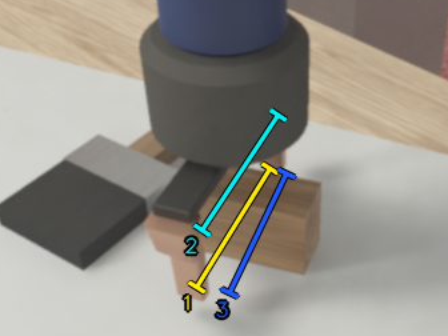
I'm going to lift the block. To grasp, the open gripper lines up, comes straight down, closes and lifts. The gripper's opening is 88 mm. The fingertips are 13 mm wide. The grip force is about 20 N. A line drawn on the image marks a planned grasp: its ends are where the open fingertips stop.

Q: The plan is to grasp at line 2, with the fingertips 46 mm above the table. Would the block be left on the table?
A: Yes.
